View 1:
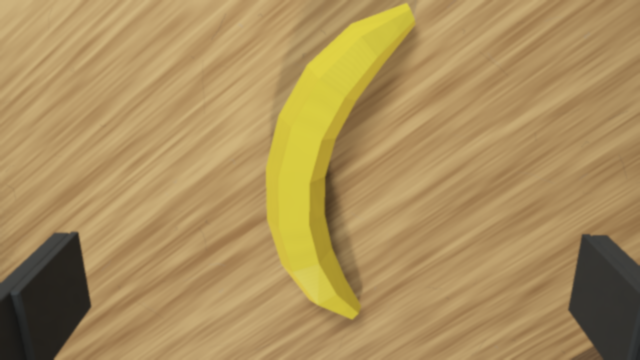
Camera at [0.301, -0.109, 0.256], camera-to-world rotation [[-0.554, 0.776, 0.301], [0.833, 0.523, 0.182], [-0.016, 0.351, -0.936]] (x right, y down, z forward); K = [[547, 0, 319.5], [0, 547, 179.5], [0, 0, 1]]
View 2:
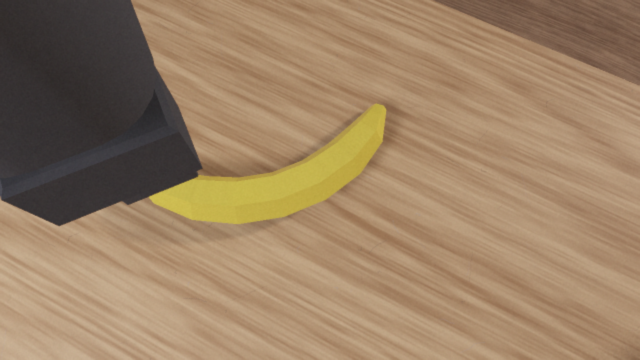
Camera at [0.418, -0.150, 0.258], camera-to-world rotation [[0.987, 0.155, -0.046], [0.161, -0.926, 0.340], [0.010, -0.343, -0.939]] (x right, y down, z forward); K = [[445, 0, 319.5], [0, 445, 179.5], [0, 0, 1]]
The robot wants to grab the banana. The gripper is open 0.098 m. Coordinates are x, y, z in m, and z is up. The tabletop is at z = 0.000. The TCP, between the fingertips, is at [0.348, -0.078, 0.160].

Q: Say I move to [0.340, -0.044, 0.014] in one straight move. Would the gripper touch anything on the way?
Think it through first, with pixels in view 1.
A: Path of the gripper's tip: [328, 271] to [400, 133]
Height above the table: 0.160 m to 0.014 m
After 0.139 m, a finger hits the banana at [284, 156].
Answer: Yes.
